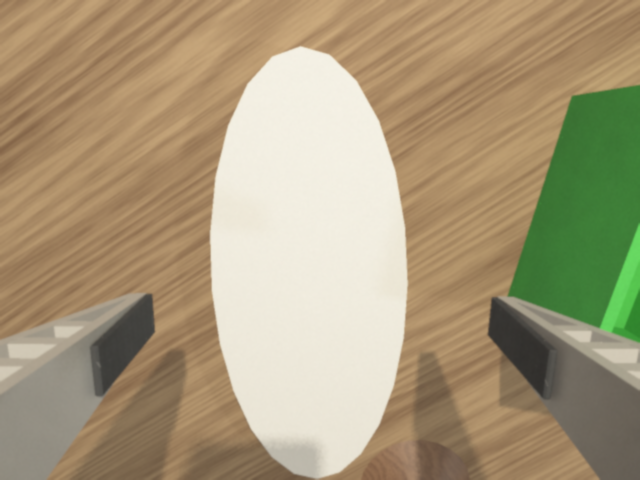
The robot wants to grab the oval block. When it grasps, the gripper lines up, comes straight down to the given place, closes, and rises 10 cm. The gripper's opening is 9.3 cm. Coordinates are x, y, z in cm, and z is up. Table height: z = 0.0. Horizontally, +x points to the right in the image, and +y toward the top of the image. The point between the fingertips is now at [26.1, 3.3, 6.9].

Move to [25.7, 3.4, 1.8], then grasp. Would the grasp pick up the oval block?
No

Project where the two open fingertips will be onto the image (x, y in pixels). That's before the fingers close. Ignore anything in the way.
[188, 260] and [427, 263]

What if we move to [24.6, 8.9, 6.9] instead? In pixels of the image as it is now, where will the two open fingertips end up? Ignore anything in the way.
[72, 100] and [446, 106]
